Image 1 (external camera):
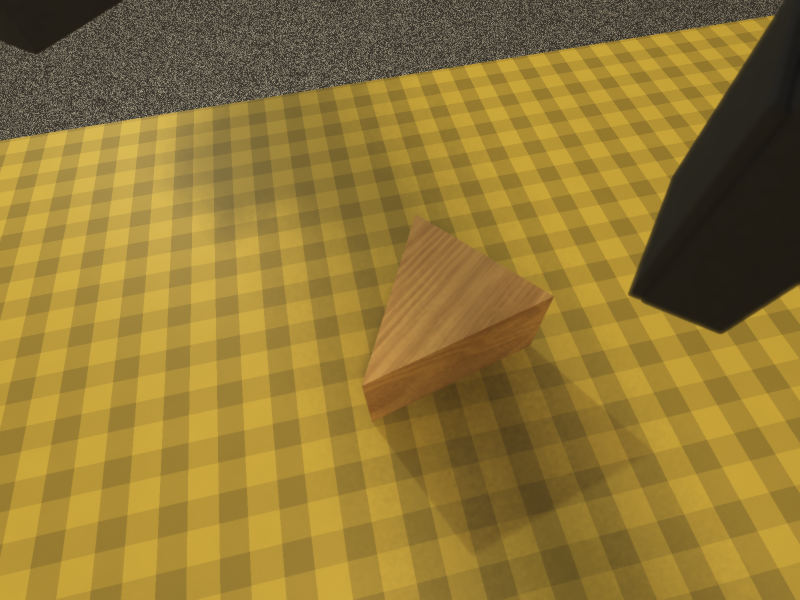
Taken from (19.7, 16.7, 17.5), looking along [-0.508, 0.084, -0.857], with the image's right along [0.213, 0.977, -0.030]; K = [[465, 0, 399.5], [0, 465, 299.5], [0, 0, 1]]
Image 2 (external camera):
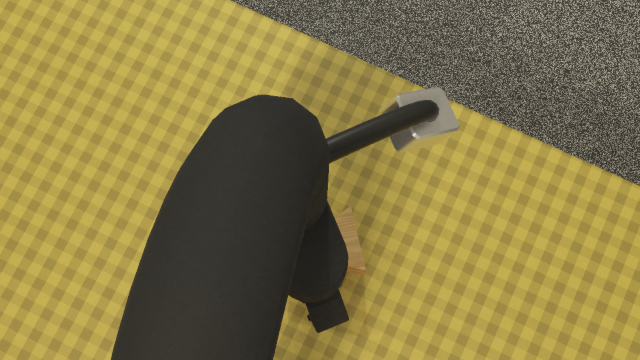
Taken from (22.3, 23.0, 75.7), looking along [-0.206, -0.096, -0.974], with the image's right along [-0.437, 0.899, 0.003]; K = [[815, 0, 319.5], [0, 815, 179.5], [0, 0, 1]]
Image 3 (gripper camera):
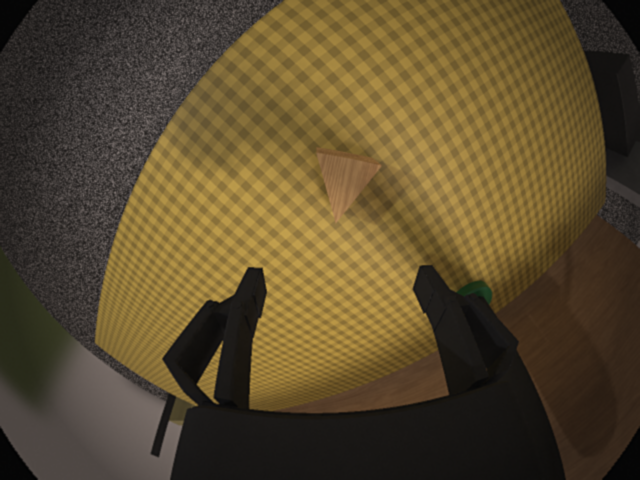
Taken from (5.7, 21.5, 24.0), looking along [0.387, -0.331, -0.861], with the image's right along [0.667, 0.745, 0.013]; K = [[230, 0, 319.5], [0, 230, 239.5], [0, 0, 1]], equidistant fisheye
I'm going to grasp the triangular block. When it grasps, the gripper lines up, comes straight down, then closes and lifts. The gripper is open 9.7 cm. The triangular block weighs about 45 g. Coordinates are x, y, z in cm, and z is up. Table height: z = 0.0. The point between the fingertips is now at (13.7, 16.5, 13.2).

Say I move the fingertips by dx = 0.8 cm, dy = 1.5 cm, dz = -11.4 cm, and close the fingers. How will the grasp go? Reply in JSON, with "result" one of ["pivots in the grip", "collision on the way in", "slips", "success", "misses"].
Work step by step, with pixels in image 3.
Open fingertips: (301, 204) and (392, 205)
Their height above the table: 1.7 cm
Way in: clear.
The fingers overlap it by 2.1 cm from their tips.
Width at the pads: 1.7 cm
Once gripped, the pads press on it about 25° from head-on.
Weight: about 45 g
Center of mass: (342, 176), 3.1 cm horizontally from the middle of where it's gripped
The pads can hold that.
Answer: {"result": "success"}

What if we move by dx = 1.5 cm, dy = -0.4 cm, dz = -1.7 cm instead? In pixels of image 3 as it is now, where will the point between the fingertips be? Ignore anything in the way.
(349, 279)

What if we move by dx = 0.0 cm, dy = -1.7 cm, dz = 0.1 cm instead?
(322, 295)

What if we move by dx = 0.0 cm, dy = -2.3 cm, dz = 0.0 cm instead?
(315, 298)

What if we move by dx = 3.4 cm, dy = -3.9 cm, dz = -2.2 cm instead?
(328, 309)

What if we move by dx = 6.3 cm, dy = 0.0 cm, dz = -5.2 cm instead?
(379, 280)

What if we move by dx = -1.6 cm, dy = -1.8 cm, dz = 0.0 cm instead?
(303, 280)

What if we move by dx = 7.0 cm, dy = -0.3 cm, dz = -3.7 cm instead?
(383, 297)

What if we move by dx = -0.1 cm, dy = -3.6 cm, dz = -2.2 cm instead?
(301, 285)
